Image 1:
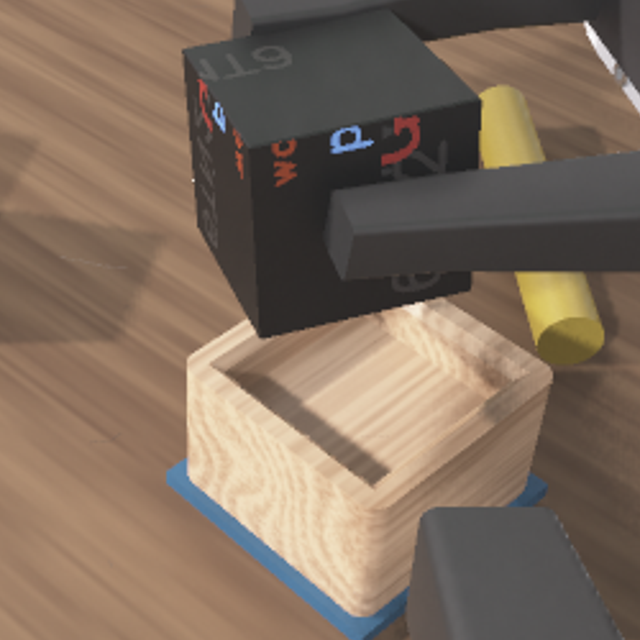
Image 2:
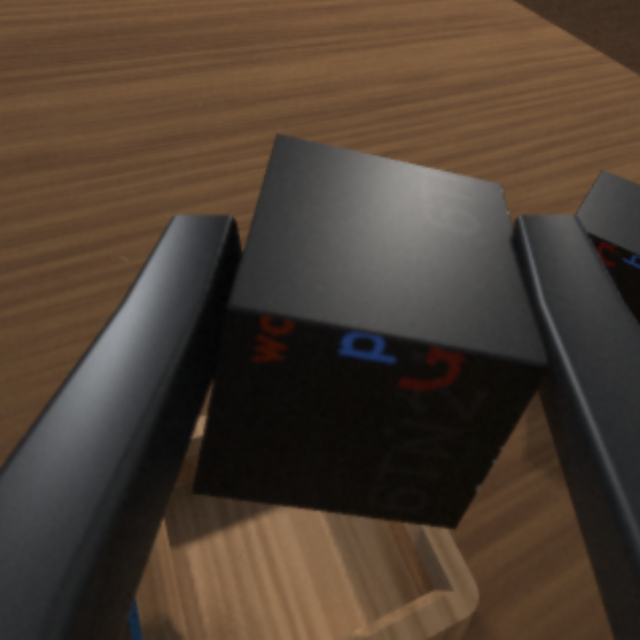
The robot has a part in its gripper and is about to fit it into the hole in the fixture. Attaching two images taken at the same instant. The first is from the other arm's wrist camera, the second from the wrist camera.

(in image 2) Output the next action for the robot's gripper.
Tilt the part's top 8 deg left, pivoting on its leading end. Roll it 26 deg counterclockwise, as seen from its top. Move the part 5 mm left and 7 mm closer to the camera. Then guide it straight in.

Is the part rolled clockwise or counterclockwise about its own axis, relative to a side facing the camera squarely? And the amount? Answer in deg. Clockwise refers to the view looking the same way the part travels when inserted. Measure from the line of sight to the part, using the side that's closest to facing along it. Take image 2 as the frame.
counterclockwise, 13 deg
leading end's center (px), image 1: (328, 258)
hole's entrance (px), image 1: (368, 368)
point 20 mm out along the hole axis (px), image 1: (377, 283)
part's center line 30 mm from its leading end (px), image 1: (324, 97)
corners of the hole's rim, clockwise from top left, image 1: (223, 364), (362, 273), (514, 372), (374, 477)
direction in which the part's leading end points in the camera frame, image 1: [0.09, 0.78, 0.62]
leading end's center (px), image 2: (335, 399)
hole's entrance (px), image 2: (288, 520)
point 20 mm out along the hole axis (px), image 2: (294, 450)
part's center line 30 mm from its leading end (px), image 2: (385, 256)
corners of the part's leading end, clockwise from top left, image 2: (242, 296), (437, 333), (454, 531), (191, 495)
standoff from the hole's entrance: 23 mm
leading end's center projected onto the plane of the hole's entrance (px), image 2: (324, 480)
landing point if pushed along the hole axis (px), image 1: (320, 356)

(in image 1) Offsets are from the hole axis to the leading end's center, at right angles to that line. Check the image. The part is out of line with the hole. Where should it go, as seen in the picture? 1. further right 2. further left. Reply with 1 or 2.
1

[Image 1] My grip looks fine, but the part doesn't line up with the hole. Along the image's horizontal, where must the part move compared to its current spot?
To the right of it.
